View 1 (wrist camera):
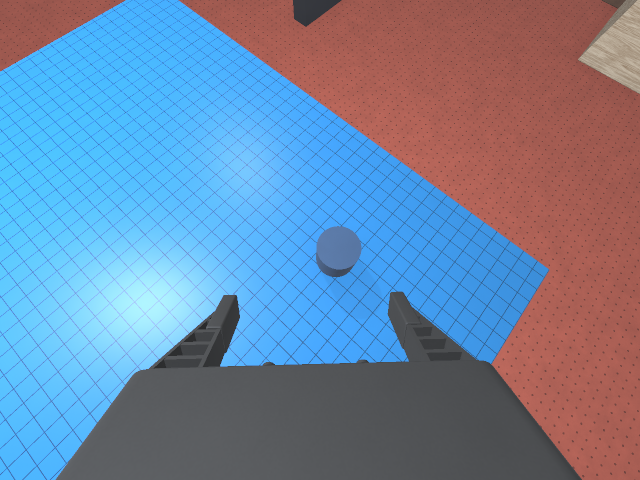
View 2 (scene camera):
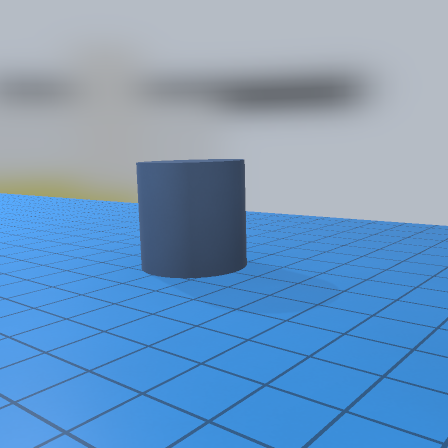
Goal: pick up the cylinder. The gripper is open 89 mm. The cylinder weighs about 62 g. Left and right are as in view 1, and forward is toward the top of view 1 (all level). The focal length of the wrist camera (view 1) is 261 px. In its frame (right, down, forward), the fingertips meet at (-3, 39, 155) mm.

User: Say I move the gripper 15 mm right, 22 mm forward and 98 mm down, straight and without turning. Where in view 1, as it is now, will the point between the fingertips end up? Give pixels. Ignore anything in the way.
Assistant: (329, 289)

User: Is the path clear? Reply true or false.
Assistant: true
